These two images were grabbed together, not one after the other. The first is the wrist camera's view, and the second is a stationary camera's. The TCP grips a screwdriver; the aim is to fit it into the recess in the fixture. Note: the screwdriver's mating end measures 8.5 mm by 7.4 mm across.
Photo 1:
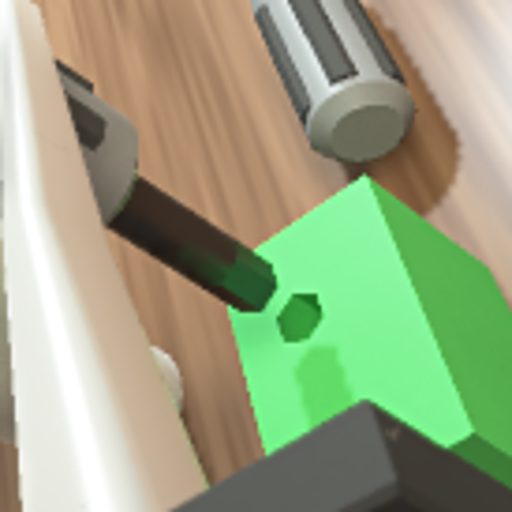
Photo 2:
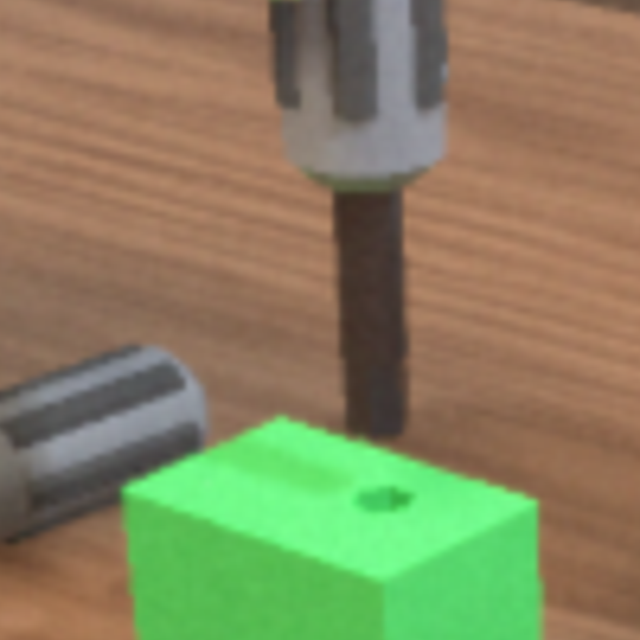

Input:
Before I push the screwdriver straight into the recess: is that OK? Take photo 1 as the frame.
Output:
Yes. It's lined up and straight, so push it straight in.
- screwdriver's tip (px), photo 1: (258, 289)
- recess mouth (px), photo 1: (299, 317)
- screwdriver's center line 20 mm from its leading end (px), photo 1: (165, 229)
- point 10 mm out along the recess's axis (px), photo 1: (256, 289)
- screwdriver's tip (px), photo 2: (378, 429)
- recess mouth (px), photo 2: (382, 500)
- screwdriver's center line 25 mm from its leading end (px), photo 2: (369, 238)
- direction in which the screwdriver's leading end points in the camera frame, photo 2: [0.00, 0.85, 0.53]
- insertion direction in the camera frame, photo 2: [0.00, 0.85, 0.53]
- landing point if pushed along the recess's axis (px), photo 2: (381, 500)
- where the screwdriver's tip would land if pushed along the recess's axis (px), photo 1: (300, 317)
